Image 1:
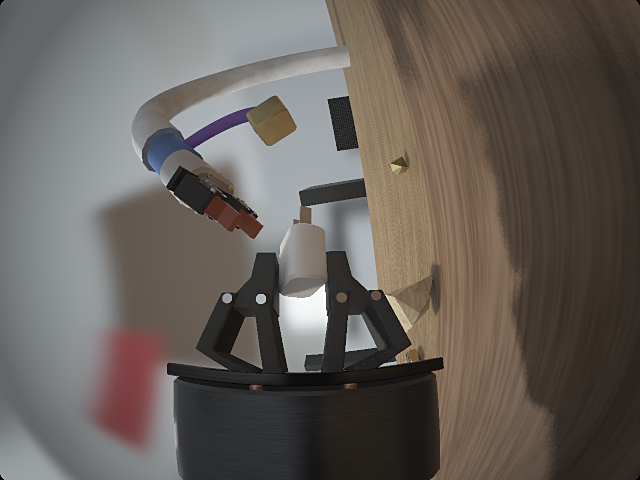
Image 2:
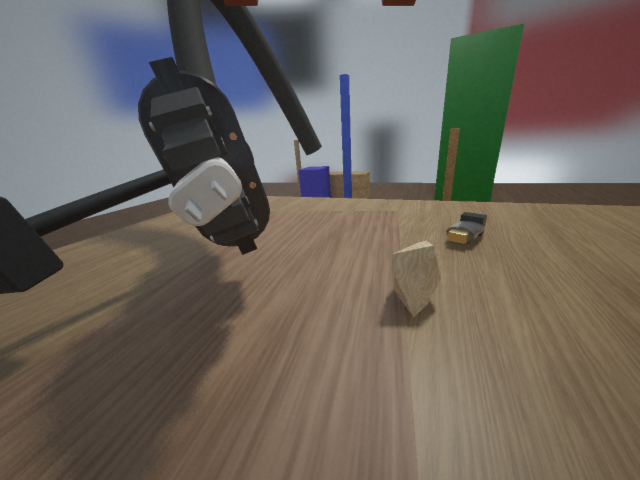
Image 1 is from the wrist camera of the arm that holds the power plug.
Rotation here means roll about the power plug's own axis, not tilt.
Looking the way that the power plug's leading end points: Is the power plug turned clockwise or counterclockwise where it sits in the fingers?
clockwise
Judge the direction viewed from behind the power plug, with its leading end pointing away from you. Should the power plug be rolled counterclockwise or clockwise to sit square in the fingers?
counterclockwise
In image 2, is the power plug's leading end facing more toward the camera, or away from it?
toward
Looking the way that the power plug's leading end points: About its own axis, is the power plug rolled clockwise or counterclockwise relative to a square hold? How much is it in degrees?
19.3° clockwise
